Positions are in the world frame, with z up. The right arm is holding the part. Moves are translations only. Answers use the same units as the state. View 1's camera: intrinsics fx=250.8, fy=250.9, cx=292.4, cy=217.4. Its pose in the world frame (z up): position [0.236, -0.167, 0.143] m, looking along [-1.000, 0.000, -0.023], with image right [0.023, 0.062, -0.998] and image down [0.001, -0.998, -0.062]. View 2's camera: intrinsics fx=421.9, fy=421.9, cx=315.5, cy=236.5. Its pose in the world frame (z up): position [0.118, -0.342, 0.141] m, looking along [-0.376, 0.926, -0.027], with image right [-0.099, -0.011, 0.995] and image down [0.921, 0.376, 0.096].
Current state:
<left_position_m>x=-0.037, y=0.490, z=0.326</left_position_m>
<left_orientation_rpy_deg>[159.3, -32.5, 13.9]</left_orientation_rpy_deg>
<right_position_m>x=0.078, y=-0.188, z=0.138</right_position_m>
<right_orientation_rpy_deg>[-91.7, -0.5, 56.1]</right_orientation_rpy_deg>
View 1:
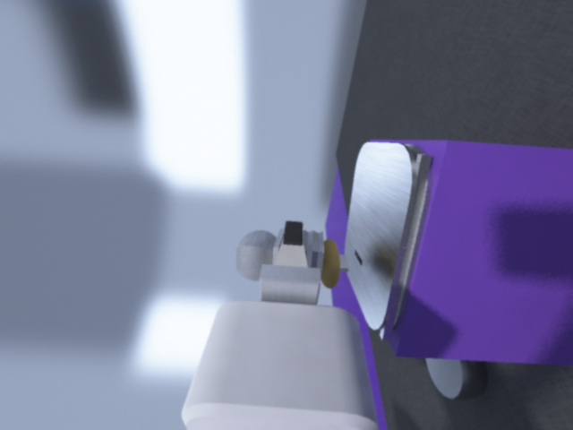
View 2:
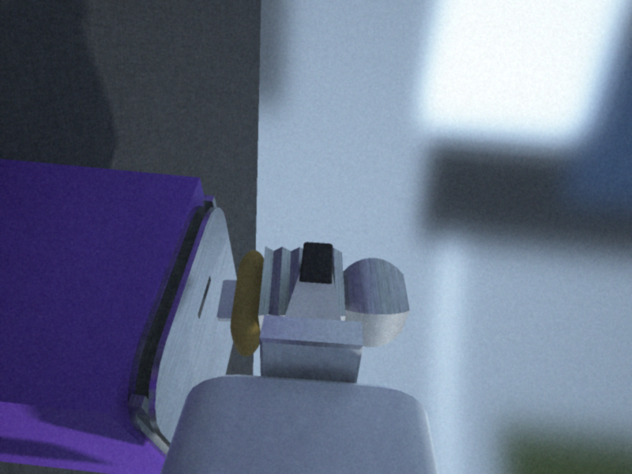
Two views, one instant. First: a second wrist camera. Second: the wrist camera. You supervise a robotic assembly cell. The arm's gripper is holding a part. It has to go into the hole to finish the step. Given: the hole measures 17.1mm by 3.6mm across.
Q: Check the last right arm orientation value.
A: [-91.7, -0.5, 56.1]

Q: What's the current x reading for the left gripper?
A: -0.037 m

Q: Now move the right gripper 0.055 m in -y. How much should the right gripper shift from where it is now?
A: x=0.000, y=-0.055, z=0.000
